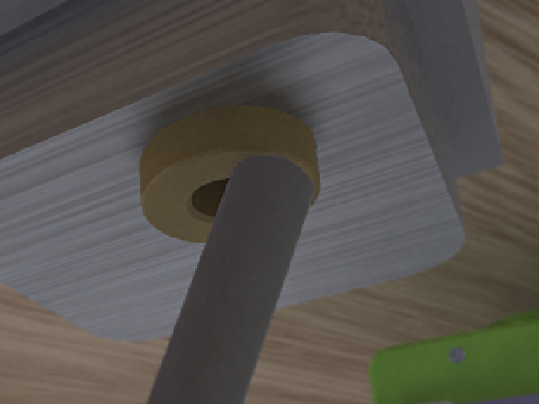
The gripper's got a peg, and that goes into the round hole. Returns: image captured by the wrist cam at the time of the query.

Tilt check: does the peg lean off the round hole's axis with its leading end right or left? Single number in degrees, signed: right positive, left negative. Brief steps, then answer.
Leading end at [275, 174]
30 mm back along its center line: [203, 379]
If it were straight, that would be at [295, 396]
The difference has a component of 90.2 px left
At about 8.51 px/mm, that's 90.2 / 8.51 = 10.6 mm
Its rear end leans asin(10.6 / 30) = 21° that way, so its leading end points right
=> 21

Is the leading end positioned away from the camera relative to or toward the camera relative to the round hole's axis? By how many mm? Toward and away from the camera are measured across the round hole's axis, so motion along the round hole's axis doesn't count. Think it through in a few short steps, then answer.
Leading end at [275, 174], round hole at [229, 202]
Gap along the axis ≈ 3.8 mm
Pushed straight in, it lands at [273, 148]
Its miss has a component of 46.8 px toward the camera
Scale that way ≈ 4.01 px/mm
Offset = 46.8 / 4.01 = 11.7 mm
=> 11.7 mm toward

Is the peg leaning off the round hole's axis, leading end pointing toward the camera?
no

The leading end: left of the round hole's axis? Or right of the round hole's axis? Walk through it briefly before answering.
Leading end at [275, 174], round hole at [229, 202]
Gap along the axis ≈ 3.8 mm
Pushed straight in, it lands at [273, 148]
Its miss has a component of 47.9 px right
Scale that way ≈ 7.43 px/mm
Offset = 47.9 / 7.43 = 6.4 mm
=> right
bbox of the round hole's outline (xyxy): [191, 180, 268, 221]
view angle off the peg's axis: 54 degrees
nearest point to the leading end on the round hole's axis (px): [231, 225]
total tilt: 22 degrees
